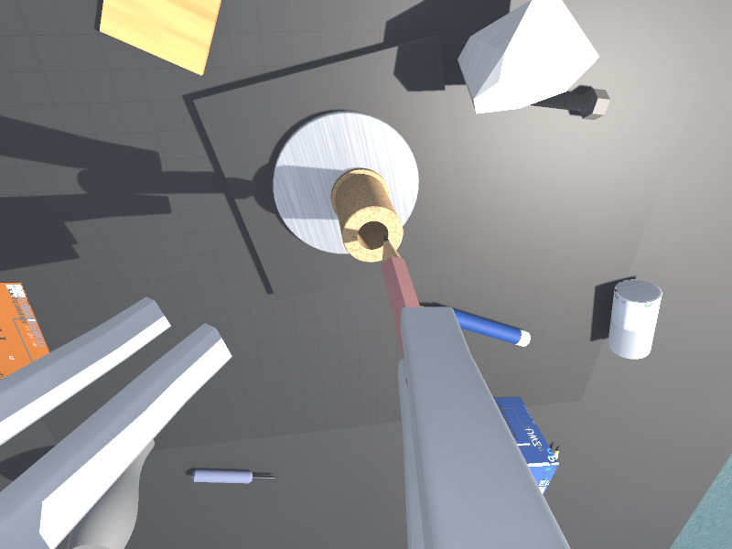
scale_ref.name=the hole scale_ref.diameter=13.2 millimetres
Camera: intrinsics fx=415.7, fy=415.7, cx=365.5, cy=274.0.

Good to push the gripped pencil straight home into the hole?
Not yet. Swing the gripped pencil's back end 2.6° right, pivoting on its leading end. Move the gripped pencil 5 mm left and 2 mm to the near side. Then guide it straight in.
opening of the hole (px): (373, 235)
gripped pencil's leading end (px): (384, 236)
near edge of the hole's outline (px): (368, 222)
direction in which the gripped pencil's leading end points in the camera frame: [-0.10, -0.55, 0.83]
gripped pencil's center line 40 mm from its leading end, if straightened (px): (405, 289)
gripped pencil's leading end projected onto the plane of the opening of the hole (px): (384, 235)
